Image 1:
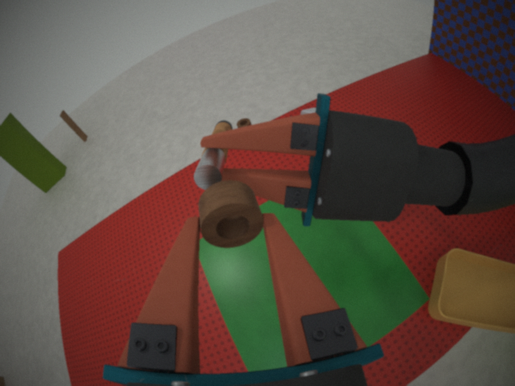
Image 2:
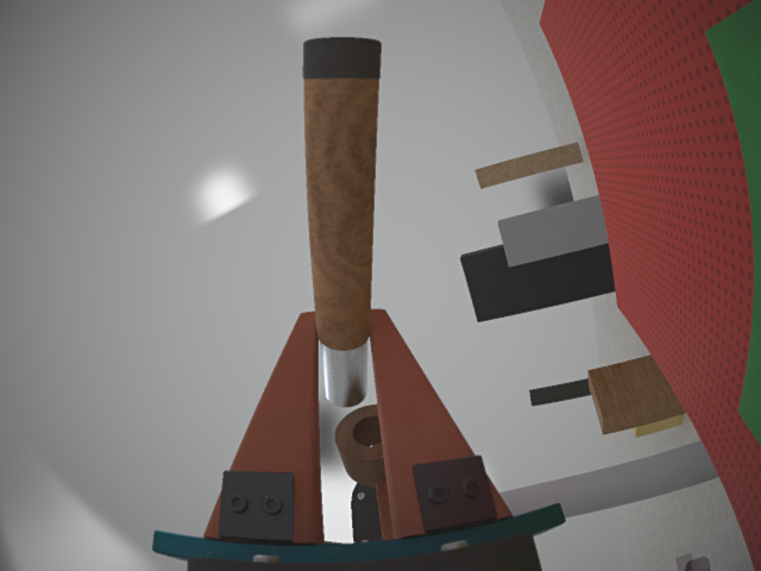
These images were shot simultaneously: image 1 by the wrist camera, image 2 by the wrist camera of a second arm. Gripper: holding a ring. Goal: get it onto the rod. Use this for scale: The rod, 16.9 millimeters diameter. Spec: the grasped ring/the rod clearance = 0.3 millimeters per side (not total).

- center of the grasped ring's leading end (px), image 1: [227, 203]
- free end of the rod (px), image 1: [207, 177]
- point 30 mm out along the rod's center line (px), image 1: [199, 204]
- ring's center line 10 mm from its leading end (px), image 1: [230, 215]
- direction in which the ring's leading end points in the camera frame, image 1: [-0.25, -0.62, 0.75]
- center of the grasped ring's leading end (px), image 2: [373, 430]
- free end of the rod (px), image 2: [346, 390]
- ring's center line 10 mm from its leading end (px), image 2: [376, 445]
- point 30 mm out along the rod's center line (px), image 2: [348, 429]
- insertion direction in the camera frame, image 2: [0.04, -0.82, -0.56]
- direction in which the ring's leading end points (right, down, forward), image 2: [-0.14, -0.91, -0.40]
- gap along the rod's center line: 12.6 mm
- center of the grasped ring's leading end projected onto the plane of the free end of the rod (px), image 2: [374, 413]
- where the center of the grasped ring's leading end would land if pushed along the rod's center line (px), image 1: [228, 192]
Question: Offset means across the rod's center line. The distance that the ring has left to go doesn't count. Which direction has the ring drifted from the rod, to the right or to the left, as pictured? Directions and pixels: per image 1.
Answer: It has drifted to the right.
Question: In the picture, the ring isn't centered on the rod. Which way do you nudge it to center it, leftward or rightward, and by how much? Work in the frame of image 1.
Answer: Leftward, 14.1 mm
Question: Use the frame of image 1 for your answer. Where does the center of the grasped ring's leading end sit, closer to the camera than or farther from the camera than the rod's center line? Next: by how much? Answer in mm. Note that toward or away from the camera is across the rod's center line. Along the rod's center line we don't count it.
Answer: 7.2 mm farther
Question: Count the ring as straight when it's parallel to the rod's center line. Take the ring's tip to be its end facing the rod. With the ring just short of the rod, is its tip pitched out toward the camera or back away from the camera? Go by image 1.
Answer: Out toward the camera
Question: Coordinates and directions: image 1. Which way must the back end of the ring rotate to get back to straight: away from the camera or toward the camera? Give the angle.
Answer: Toward the camera, 7°
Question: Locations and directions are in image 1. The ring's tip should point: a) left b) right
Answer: b
